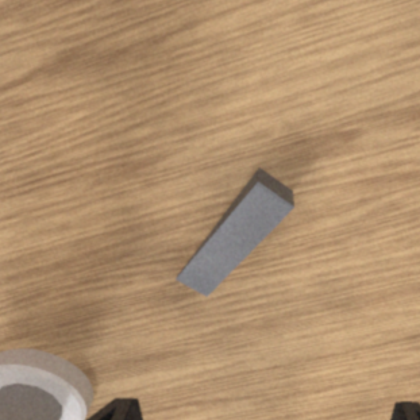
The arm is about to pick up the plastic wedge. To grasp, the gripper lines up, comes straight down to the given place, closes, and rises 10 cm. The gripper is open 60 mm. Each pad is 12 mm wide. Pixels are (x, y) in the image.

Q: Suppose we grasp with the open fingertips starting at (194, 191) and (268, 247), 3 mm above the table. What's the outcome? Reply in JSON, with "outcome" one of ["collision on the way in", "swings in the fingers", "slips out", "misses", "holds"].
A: {"outcome": "holds"}
